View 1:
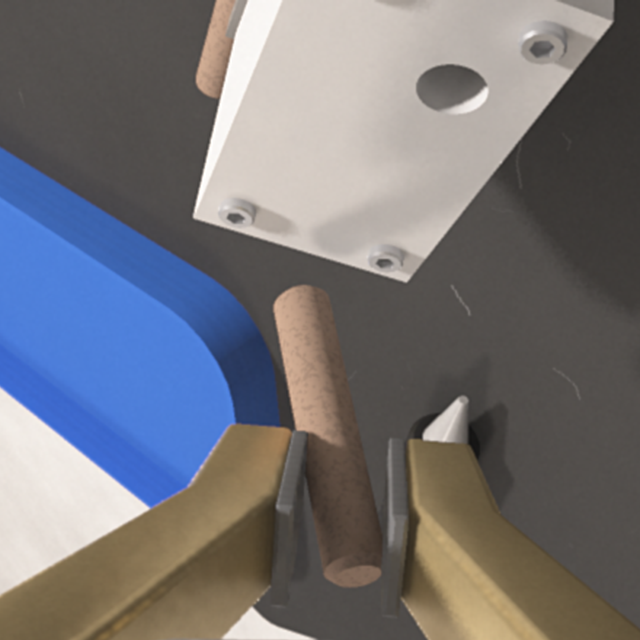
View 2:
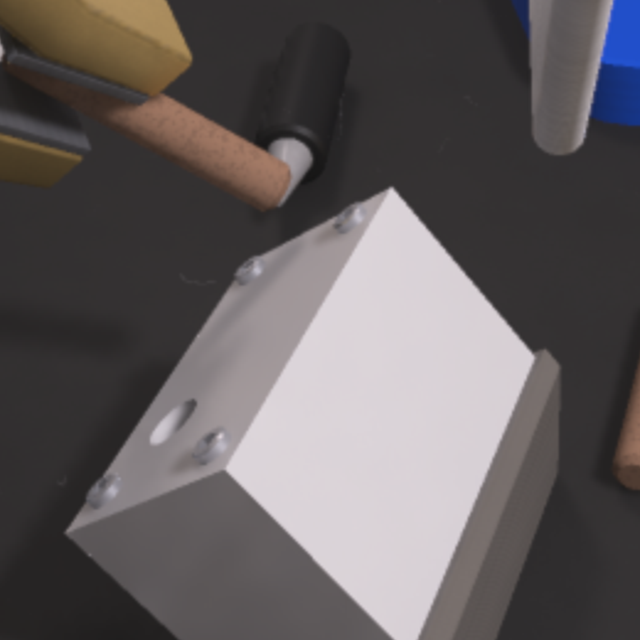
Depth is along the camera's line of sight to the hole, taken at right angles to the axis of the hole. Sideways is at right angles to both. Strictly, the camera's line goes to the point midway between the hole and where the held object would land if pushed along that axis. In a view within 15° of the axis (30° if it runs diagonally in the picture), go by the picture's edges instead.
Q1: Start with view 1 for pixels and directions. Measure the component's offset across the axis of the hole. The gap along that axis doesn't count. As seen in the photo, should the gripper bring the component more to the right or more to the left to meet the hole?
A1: It should bring it more to the right.
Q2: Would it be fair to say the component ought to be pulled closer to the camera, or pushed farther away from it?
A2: pulled
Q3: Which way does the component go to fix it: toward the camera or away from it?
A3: Toward the camera, 40.8 mm.
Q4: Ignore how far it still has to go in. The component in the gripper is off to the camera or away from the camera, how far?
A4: Away from the camera, 40.8 mm.
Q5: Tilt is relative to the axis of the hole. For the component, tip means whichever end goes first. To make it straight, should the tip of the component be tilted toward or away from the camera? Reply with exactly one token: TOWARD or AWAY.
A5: TOWARD
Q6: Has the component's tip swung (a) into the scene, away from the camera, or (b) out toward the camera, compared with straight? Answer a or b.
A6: a
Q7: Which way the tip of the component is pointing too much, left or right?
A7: It points too much to the left.
